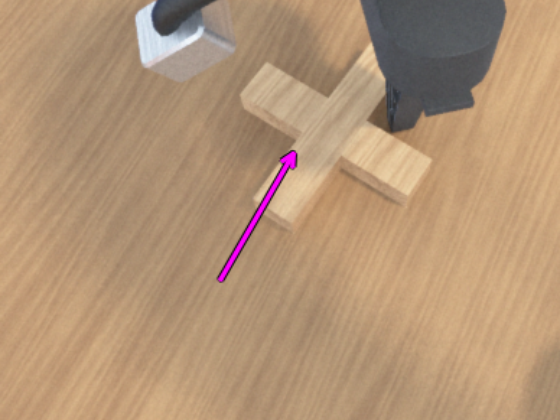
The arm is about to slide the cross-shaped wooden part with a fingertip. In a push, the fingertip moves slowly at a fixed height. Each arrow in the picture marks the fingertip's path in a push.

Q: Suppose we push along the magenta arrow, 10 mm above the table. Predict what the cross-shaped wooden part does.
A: It slides, and turns clockwise by about 10° (seen from above).
